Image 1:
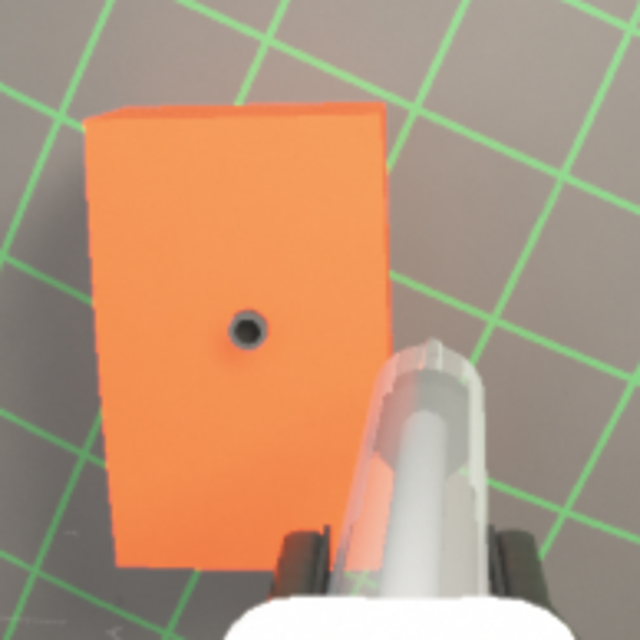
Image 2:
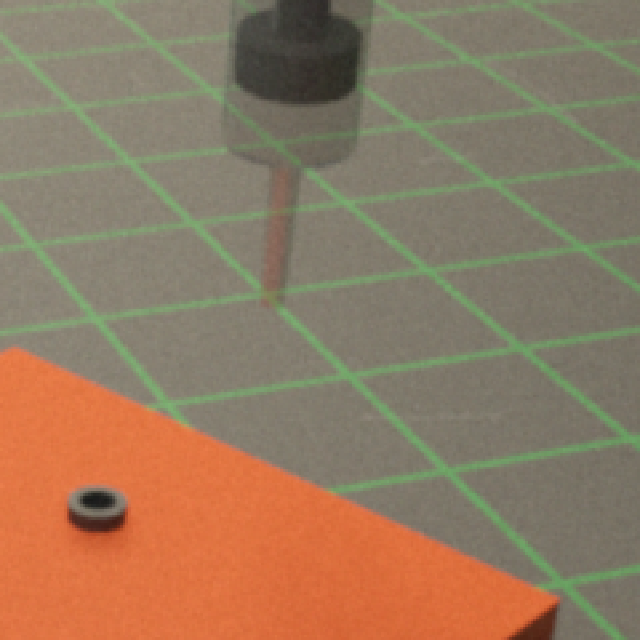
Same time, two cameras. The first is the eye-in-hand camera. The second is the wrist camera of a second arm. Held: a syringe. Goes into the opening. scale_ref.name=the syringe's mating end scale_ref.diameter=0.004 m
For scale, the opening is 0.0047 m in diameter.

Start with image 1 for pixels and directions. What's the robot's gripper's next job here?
Swing the syringe's back end 2 degrees right and 4 degrees towards the camera, pivoting on its tip. Move the syringe 31.8 mm left and 9.0 mm away from the camera. Then slide it straight in.
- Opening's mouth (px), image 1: (247, 331)
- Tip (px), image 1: (432, 347)
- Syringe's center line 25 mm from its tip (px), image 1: (427, 401)
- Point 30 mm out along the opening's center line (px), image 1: (222, 380)
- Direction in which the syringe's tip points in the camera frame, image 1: [0.05, -0.06, 1.00]
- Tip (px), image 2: (271, 302)
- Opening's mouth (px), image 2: (97, 500)
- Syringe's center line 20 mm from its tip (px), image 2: (286, 161)
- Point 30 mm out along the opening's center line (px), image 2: (106, 277)
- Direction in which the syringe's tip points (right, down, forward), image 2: [0.00, 0.83, 0.56]
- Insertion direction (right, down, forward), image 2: [0.00, 0.87, 0.50]
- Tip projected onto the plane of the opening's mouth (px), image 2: (263, 406)
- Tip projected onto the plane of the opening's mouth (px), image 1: (431, 324)
